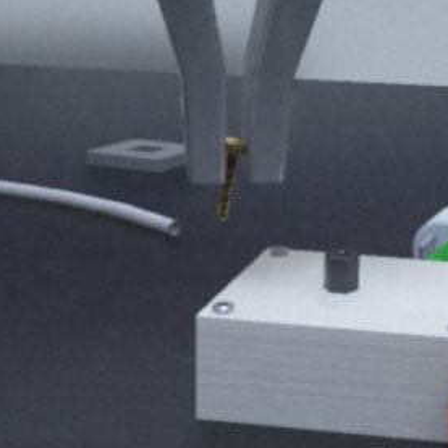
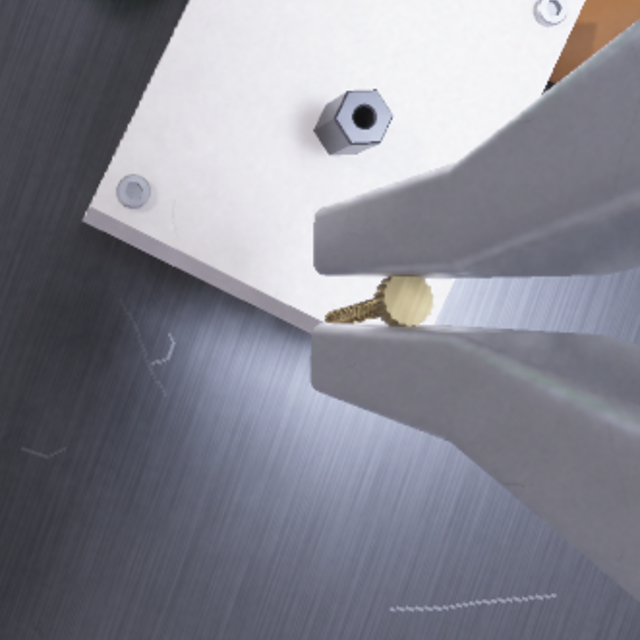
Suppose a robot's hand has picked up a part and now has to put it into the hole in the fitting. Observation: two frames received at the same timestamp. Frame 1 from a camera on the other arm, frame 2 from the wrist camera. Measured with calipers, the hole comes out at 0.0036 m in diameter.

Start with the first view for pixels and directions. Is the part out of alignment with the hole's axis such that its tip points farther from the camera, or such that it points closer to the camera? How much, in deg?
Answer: 4° farther
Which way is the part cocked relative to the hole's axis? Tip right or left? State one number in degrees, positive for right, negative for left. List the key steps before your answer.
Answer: Tip at (221, 218)
20 mm back along its center line: (233, 151)
If it were straight, that would be at (221, 149)
The difference has a component of 12.0 px right
At about 3.65 px/mm, that's 12.0 / 3.65 = 3.3 mm
Its back end leans asin(3.3 / 20) = 9° that way, so its tip points left
Final answer: -9
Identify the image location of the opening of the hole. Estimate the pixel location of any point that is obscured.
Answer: (342, 253)
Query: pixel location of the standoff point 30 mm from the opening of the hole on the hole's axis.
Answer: (344, 152)
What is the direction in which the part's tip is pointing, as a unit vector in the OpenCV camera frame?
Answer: [-0.22, 0.95, 0.23]
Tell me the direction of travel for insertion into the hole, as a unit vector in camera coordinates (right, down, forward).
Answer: [-0.05, 0.98, 0.20]
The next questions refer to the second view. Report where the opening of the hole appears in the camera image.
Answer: (364, 116)
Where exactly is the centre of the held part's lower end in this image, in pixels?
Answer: (332, 320)
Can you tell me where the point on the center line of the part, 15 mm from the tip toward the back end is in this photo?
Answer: (379, 307)
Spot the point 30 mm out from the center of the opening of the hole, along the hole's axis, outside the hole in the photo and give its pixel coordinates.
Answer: (450, 70)
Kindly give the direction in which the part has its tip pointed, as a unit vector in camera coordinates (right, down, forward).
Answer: [-0.20, 0.14, 0.97]
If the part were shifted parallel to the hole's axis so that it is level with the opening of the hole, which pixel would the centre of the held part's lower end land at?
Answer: (312, 318)
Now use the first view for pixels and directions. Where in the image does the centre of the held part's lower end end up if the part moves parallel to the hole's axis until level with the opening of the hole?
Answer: (221, 250)
